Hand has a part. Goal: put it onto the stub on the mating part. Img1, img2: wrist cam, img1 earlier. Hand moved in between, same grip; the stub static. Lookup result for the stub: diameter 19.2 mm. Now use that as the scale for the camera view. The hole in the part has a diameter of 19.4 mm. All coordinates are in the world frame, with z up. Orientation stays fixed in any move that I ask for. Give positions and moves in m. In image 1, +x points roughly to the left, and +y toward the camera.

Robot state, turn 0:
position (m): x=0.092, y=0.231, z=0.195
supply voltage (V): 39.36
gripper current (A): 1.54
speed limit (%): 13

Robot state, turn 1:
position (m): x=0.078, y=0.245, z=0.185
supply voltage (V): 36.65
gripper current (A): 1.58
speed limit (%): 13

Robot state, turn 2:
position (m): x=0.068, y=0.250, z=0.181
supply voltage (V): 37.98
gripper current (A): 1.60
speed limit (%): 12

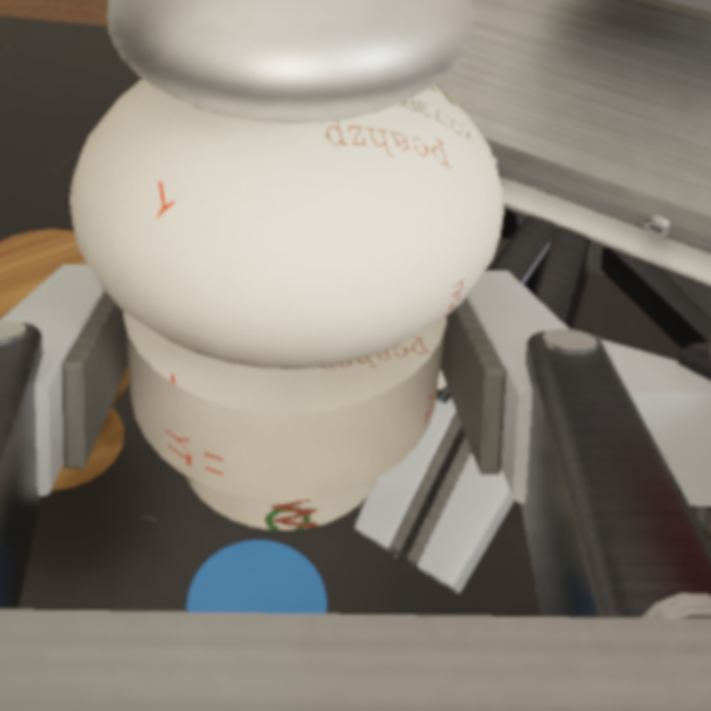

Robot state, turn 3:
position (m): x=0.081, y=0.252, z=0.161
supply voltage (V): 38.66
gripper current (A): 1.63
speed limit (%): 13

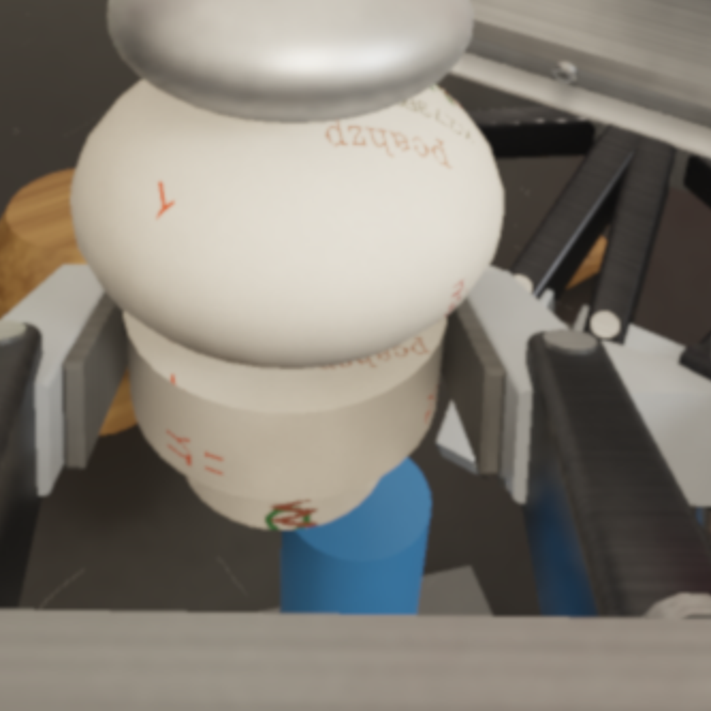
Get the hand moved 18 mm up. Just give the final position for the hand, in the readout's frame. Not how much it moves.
x=0.081, y=0.252, z=0.179
